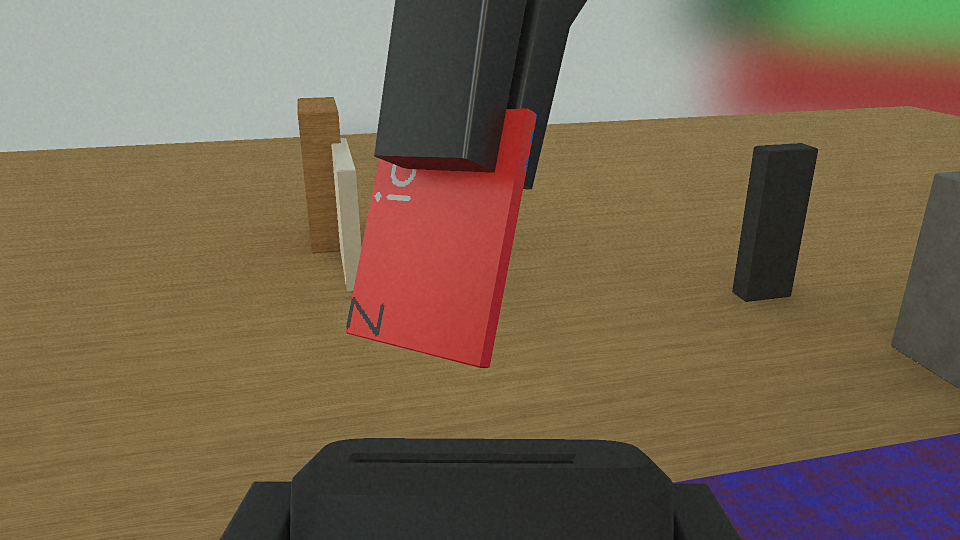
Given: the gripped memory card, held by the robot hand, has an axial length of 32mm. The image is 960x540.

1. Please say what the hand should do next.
Tilt the gripped memory card's tail end 10 degrees left, pivoting on its leading end. Roll it 38 degrees counterclockwise, as seen from its tail end. Move the gripped memory card 7 mm right and 10 mm towards the camera. Then guide it straight in.

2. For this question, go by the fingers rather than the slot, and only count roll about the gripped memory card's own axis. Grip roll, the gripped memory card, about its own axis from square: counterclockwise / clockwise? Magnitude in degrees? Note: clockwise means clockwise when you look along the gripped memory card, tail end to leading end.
0 degrees

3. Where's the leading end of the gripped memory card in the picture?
(412,349)

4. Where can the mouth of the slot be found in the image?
(464,458)

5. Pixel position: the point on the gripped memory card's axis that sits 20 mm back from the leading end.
(440,200)

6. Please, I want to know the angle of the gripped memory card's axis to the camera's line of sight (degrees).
86 degrees

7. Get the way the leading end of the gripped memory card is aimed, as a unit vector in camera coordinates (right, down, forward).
[-0.19, 0.98, -0.05]

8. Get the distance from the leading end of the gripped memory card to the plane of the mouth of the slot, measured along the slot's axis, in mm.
12 mm

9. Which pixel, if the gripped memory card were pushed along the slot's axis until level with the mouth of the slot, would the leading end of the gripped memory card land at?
(410,442)

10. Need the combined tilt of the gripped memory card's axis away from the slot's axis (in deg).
10 degrees
